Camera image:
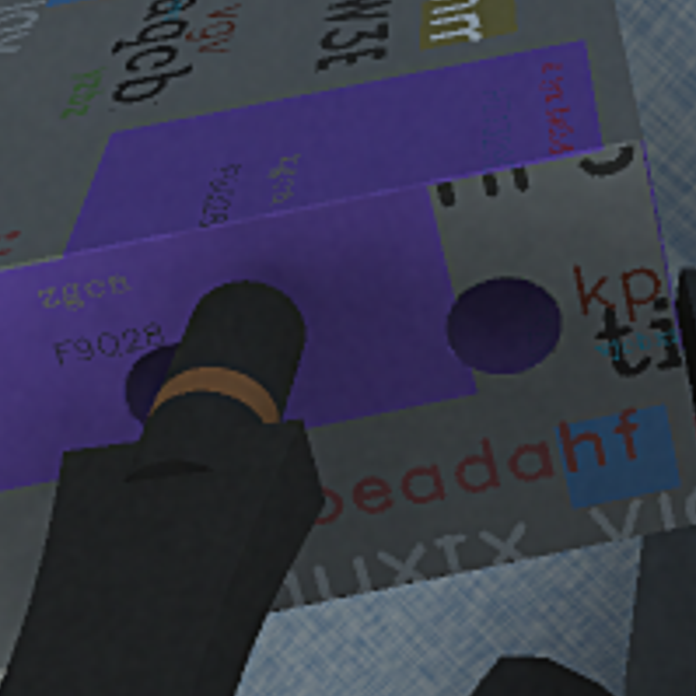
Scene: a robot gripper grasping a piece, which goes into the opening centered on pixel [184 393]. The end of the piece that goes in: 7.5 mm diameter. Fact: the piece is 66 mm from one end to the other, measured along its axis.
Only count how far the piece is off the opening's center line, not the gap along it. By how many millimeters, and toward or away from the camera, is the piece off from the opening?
7.7 mm toward the camera.

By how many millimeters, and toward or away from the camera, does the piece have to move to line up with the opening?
7.7 mm away from the camera.

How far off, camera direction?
7.7 mm too close to the camera.

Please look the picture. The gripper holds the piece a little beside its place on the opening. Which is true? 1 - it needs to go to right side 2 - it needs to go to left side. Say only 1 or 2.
2

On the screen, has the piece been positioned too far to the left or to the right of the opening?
It has been positioned too far to the right.

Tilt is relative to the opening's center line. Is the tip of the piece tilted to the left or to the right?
The tip is tilted to the right.
